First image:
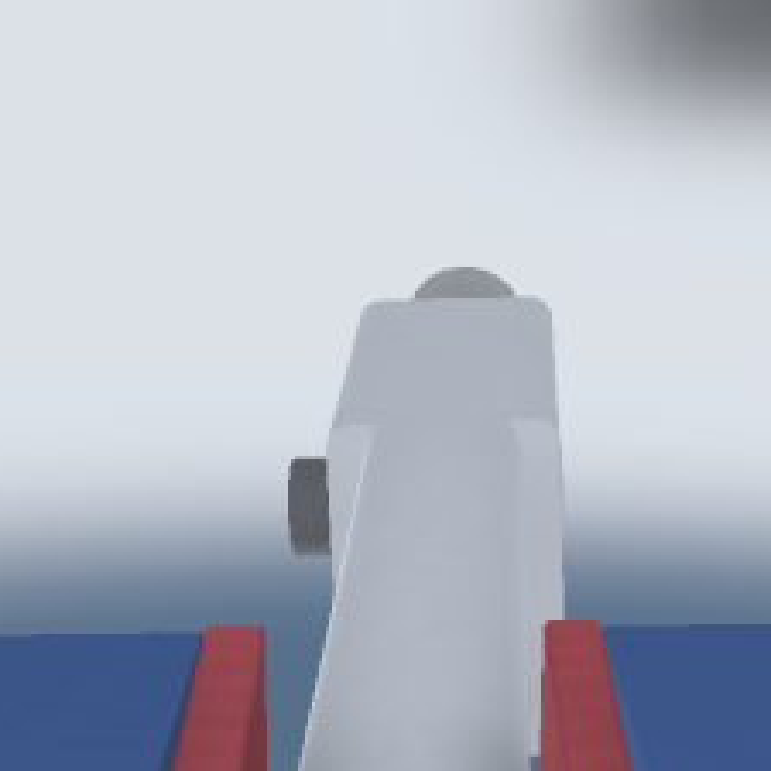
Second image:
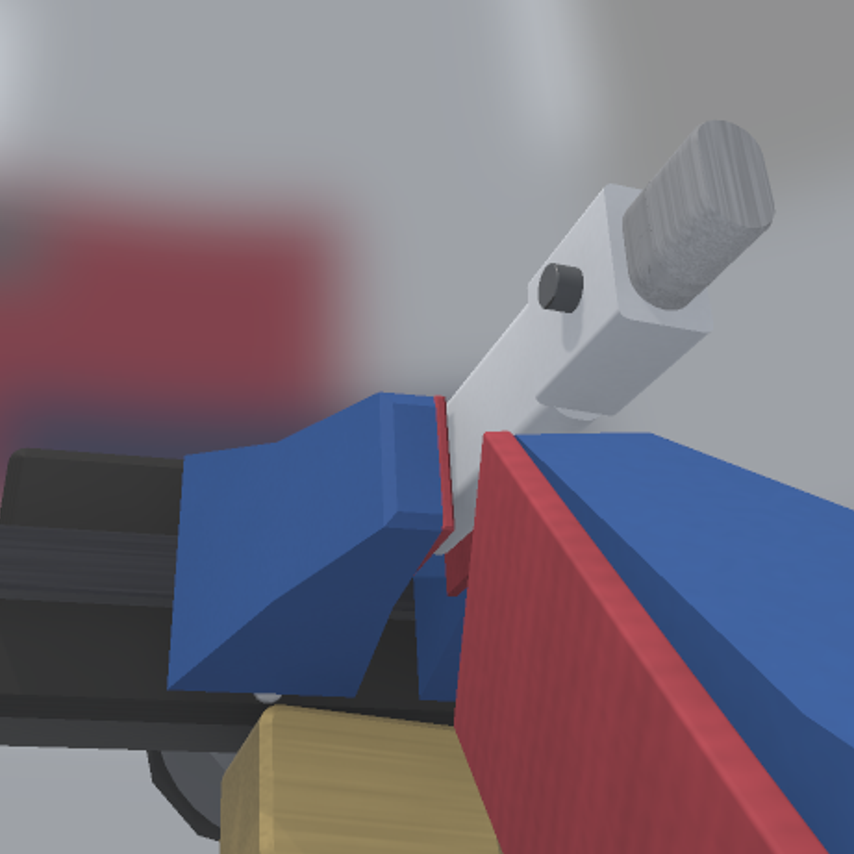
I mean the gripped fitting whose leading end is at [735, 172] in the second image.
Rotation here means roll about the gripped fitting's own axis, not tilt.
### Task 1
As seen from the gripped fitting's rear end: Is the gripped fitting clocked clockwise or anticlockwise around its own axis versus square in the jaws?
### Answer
anticlockwise
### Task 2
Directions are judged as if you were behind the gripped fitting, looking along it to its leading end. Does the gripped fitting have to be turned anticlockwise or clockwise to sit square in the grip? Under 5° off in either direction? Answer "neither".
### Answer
neither
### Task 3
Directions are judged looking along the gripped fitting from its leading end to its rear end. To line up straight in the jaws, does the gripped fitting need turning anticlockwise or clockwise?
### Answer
anticlockwise
